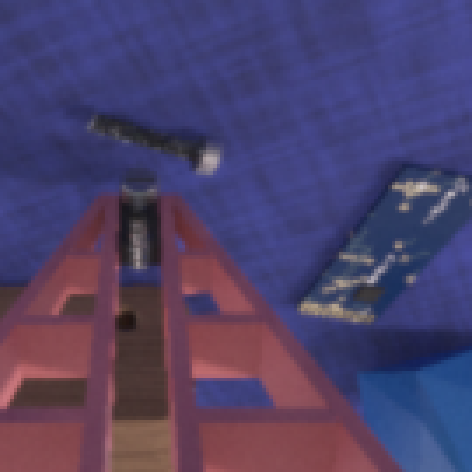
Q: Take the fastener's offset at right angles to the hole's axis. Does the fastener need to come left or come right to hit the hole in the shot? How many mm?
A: Left, 3 mm
